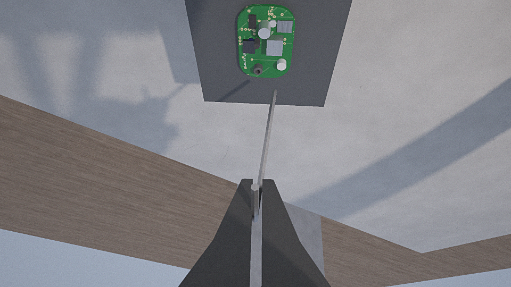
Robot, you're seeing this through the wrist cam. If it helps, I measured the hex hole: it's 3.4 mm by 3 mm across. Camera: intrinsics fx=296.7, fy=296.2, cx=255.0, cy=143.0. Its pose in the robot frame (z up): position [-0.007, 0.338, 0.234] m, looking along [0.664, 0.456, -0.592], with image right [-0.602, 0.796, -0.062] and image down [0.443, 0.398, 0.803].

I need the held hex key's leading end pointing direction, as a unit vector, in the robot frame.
[-0.05, 0.07, -1.00]

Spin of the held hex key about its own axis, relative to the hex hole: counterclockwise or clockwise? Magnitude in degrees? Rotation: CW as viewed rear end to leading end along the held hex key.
Hard to tell from this view: somewhere between 21° clockwise and 40° counterclockwise. I'd look again from closer, or from another side.

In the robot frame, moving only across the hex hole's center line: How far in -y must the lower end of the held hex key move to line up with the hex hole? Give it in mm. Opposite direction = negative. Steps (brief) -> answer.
Move right ≈ -10.9 mm, along [-0.59, 0.81, 0.00]
Move away from the camera ≈ 3.8 mm, along [0.81, 0.59, 0.00]
y: -10.9 × 0.81 + 3.8 × 0.59 = -6.6 mm
Answer: 6.6

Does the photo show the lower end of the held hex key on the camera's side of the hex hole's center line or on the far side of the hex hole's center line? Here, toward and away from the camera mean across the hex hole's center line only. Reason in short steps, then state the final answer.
Leading end at (274, 90), hex hole at (257, 71)
Gap along the axis ≈ 20.5 mm
Pushed straight in, it lands at (275, 68)
Its miss has a component of 4.8 px towards the camera
Scale that way ≈ 1.25 px/mm
Offset = 4.8 / 1.25 = 3.8 mm
Answer: camera's side

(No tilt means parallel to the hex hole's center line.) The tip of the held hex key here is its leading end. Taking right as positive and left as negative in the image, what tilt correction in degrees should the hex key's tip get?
-5°

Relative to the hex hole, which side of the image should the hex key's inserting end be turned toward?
Left
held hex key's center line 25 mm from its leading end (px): (269, 122)
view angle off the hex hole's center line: 40°
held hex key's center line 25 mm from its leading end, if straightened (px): (273, 123)
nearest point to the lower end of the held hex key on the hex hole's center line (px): (255, 94)
